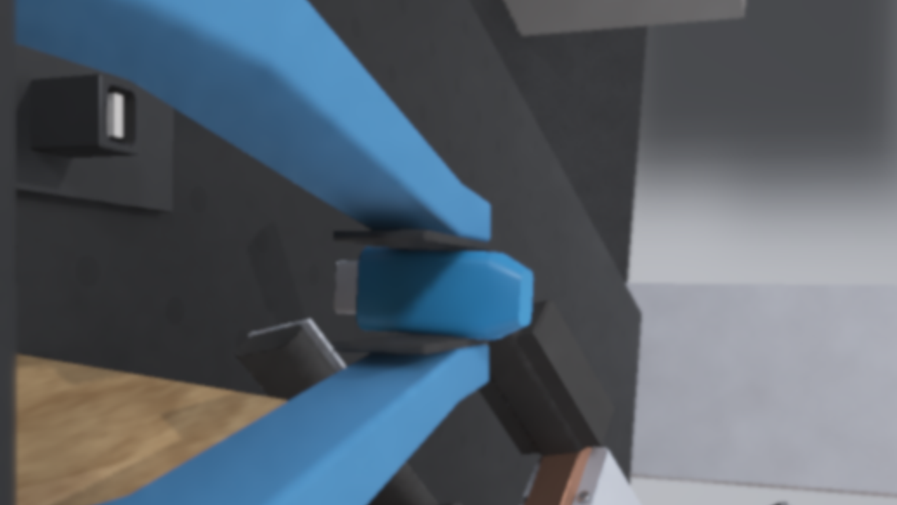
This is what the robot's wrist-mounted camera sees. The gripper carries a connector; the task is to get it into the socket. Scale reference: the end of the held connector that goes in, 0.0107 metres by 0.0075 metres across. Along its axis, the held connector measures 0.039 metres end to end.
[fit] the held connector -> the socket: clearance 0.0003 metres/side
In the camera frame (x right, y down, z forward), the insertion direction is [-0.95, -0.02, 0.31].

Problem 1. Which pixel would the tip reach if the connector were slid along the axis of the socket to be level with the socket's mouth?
(163,284)
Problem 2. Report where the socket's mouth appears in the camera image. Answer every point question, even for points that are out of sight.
(121,115)
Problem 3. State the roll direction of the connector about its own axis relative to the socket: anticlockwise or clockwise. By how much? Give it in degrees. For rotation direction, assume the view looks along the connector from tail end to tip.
anticlockwise, 1°
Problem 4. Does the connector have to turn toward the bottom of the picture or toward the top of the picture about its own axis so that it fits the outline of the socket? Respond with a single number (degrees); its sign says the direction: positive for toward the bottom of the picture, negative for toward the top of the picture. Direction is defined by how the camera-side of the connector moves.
-1
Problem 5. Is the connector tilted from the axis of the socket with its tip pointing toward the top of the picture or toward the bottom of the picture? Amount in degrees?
up, 3°
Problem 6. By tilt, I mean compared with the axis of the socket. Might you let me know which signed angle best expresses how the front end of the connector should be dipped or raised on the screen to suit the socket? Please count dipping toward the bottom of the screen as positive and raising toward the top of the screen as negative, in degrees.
+3°
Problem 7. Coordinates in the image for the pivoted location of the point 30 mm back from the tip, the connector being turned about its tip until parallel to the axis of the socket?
(480,288)
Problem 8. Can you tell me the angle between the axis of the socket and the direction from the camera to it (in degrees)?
49°
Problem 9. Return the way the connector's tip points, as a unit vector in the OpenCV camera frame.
[-0.95, -0.07, 0.31]
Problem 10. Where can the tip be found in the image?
(343,286)
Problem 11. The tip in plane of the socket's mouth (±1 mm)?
no
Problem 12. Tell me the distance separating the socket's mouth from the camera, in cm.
20.6 cm
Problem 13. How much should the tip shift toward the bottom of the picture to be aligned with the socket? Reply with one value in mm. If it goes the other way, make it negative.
-36.1
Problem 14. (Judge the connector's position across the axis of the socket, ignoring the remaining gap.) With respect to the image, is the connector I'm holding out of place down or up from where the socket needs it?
down
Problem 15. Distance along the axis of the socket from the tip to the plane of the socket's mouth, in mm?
44.6 mm
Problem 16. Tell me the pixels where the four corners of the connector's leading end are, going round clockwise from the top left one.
(335,260), (353,261), (350,312), (333,313)
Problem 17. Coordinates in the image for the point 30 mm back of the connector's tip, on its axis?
(479,295)
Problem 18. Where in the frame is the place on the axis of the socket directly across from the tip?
(311,103)
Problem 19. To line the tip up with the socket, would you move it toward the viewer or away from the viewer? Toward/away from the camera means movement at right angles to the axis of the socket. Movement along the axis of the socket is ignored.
toward
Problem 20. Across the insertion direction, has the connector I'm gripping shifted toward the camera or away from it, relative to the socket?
It has shifted away from the camera.
